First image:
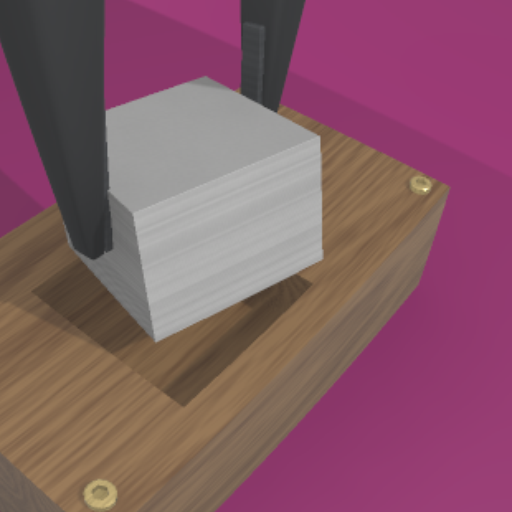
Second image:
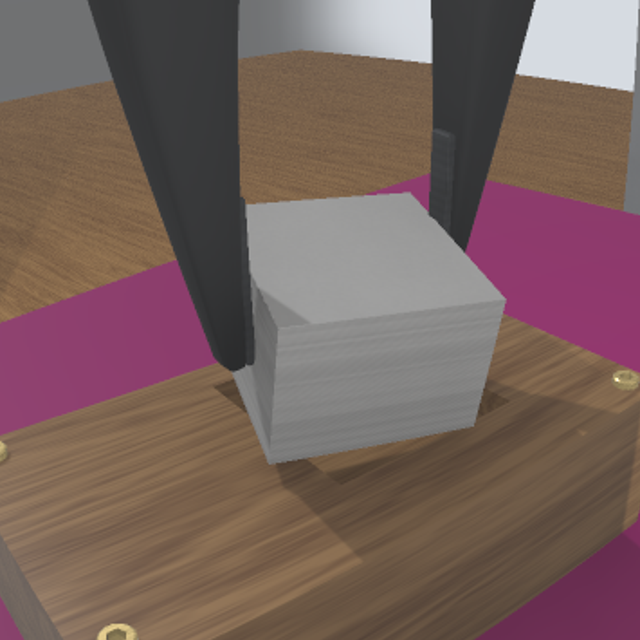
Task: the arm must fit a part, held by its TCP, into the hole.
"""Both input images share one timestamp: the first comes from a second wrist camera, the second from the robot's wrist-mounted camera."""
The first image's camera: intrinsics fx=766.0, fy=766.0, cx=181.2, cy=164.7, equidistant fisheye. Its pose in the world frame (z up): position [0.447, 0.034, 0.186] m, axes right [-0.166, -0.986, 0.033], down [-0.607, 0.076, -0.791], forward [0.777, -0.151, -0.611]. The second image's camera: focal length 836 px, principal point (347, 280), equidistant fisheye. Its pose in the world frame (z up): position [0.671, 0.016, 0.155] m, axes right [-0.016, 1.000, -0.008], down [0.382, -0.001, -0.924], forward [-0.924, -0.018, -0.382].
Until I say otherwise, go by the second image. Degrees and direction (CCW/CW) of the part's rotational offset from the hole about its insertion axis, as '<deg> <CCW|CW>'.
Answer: 17 CW
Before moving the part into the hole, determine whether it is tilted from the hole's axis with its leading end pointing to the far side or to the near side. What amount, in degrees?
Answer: 10 degrees to the far side
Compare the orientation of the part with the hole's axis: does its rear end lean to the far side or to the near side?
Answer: Near side
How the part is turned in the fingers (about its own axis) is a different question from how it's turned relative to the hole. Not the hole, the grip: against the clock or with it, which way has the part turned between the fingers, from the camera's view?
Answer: with
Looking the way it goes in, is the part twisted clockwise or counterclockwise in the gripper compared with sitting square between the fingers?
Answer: It's twisted clockwise in the gripper.
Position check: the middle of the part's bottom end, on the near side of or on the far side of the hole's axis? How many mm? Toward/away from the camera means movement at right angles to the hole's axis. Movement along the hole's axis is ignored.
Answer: 3.4 mm to the near side
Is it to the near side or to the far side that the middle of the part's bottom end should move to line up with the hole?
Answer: Far side
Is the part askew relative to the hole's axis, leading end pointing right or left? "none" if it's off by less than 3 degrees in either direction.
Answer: Left
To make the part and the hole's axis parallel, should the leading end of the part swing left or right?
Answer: Right
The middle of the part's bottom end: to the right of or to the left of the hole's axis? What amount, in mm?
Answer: 3.6 mm left
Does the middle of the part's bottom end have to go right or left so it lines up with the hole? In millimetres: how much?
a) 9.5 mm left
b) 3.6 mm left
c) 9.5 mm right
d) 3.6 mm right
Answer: d
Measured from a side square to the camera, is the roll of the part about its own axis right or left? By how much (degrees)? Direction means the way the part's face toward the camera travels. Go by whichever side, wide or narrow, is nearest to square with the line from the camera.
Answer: 25 degrees right
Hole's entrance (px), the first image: (173, 289)
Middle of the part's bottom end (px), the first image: (190, 253)
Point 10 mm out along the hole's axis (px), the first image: (175, 250)
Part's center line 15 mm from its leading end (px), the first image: (181, 184)
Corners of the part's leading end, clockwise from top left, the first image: (68, 245), (216, 184), (322, 259), (155, 342)
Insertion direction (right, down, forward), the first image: [-0.03, 0.79, 0.61]
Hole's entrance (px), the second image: (359, 395)
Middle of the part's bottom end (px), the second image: (338, 377)
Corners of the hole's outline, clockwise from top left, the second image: (212, 386), (372, 329), (510, 401), (340, 484)
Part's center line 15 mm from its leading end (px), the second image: (347, 304)
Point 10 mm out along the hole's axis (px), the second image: (359, 344)
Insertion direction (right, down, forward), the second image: [0.01, 0.92, 0.38]
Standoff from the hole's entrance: 5.5 mm
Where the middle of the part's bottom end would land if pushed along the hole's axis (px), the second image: (338, 405)
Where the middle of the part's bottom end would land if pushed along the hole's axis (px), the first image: (189, 274)
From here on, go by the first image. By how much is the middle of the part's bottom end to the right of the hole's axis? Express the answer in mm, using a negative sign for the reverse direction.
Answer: 2.8
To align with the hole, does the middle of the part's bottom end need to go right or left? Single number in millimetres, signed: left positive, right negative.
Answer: 2.8
